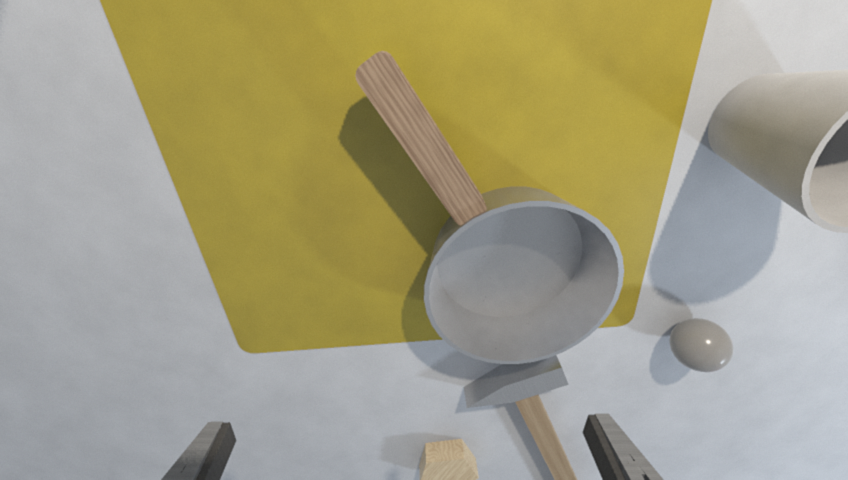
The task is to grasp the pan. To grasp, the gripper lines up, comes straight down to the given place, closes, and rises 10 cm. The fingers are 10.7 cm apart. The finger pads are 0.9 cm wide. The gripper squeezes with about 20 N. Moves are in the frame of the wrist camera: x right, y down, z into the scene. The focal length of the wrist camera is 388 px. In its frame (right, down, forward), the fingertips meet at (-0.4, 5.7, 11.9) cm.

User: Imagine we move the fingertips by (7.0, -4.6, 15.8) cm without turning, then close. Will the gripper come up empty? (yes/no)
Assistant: yes

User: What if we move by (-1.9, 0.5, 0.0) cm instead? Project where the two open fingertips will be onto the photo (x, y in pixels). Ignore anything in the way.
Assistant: (172, 446) and (524, 438)

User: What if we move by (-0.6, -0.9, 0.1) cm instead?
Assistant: (215, 399) and (563, 392)

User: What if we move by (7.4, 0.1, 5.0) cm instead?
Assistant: (462, 375) and (704, 371)
